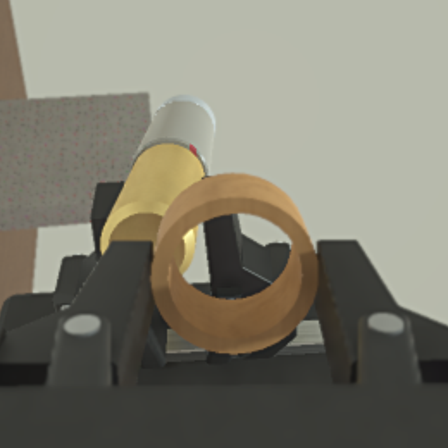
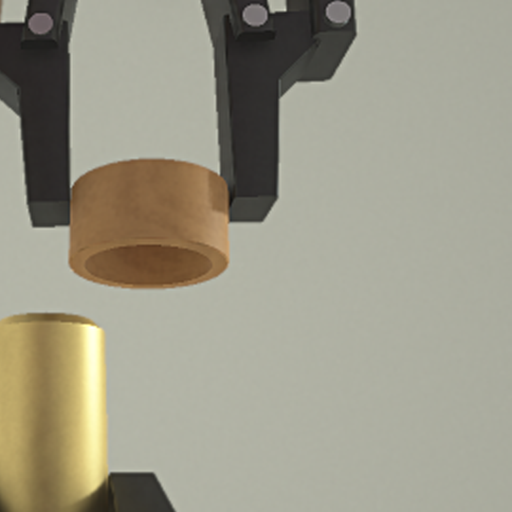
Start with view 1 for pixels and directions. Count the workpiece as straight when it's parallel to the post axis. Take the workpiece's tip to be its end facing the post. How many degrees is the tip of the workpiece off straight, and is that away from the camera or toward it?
2°, away from the camera

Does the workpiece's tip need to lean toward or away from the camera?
It needs to lean toward the camera.

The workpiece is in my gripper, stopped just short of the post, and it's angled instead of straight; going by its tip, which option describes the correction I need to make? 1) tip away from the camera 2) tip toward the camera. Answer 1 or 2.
2

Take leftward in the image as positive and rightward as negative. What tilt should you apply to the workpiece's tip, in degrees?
-2°

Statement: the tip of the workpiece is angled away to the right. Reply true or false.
false

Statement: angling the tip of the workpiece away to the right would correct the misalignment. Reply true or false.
true

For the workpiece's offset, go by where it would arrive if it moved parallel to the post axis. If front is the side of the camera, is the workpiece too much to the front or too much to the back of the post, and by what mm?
Too much to the front, 9.4 mm.

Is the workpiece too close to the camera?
Yes.

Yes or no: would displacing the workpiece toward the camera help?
No

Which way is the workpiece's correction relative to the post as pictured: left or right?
Left

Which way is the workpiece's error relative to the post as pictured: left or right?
Right
